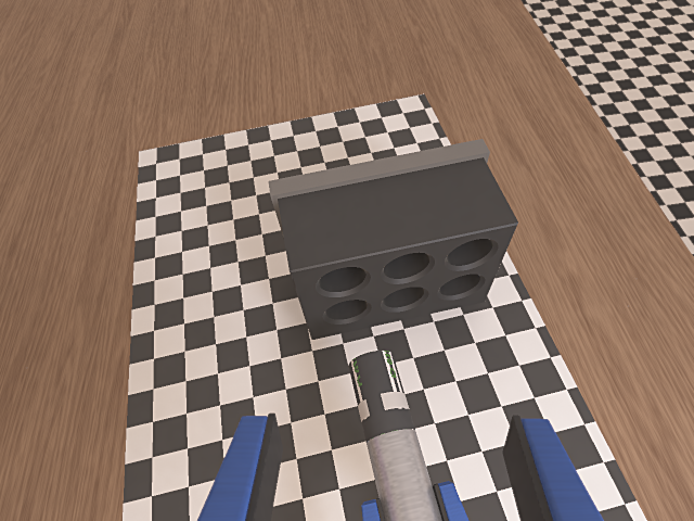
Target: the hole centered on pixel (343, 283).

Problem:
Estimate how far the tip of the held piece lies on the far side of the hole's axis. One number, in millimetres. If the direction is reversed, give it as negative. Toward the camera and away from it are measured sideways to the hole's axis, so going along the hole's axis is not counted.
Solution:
15.3
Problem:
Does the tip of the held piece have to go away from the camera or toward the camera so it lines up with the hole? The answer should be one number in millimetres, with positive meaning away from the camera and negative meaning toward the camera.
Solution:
-15.3
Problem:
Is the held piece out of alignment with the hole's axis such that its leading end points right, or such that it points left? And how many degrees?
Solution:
left, 0.7°
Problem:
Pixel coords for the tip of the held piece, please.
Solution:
[370, 360]
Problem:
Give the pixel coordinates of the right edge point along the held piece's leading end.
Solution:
[392, 354]
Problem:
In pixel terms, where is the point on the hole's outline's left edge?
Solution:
[319, 288]
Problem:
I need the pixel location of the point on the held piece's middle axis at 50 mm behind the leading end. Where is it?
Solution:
[401, 478]
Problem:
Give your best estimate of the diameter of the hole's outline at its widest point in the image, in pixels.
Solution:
48 px
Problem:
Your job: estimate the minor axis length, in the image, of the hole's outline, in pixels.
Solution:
24 px
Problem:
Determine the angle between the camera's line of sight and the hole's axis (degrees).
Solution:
59.9°
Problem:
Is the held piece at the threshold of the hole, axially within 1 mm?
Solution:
no
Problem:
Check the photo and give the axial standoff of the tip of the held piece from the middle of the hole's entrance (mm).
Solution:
33.9 mm
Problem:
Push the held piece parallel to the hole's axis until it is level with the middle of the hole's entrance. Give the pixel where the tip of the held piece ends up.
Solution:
[354, 296]
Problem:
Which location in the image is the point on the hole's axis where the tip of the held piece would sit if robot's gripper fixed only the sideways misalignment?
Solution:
[359, 350]
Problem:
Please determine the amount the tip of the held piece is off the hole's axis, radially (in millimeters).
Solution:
15.7 mm
